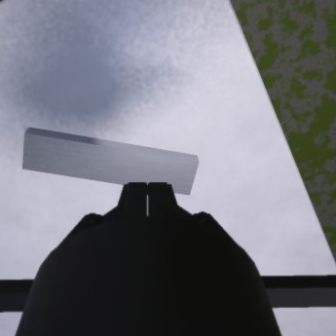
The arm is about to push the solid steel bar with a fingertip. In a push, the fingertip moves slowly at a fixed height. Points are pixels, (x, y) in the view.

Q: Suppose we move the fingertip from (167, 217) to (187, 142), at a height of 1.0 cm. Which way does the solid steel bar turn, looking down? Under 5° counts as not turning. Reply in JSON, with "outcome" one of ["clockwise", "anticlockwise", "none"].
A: {"outcome": "anticlockwise"}
